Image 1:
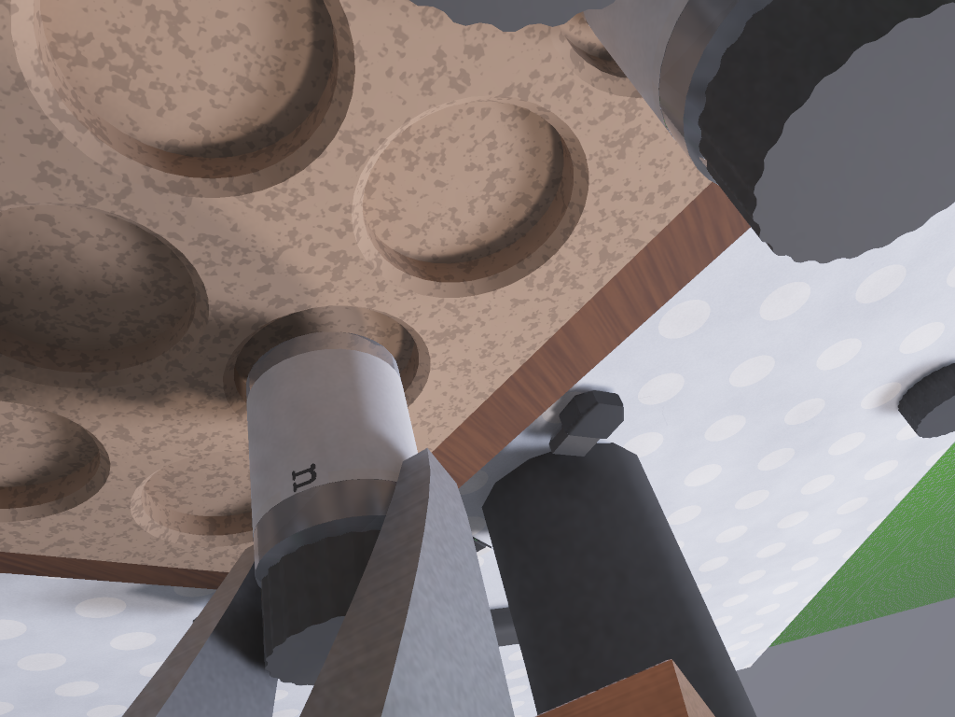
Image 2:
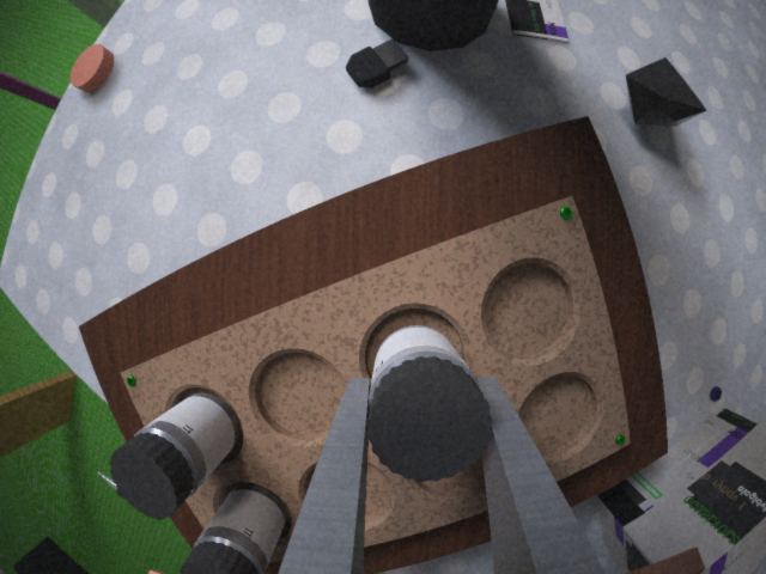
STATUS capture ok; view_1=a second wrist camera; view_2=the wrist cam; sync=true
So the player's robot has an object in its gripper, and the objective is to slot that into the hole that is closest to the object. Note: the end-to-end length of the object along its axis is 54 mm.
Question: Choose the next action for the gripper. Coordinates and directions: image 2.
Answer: It's lined up and straight, so slide it straight in.
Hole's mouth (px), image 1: (330, 379)
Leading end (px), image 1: (323, 376)
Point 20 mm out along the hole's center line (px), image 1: (343, 462)
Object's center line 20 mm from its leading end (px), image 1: (335, 460)
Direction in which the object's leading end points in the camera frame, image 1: [-0.24, -0.74, 0.63]
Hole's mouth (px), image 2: (415, 359)
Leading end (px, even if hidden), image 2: (415, 364)
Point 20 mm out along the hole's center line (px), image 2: (418, 375)
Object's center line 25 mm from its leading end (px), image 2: (421, 387)
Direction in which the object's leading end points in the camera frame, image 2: [0.02, -0.10, 1.00]
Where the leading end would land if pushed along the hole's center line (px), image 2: (415, 364)
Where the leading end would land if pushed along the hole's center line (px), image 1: (323, 375)
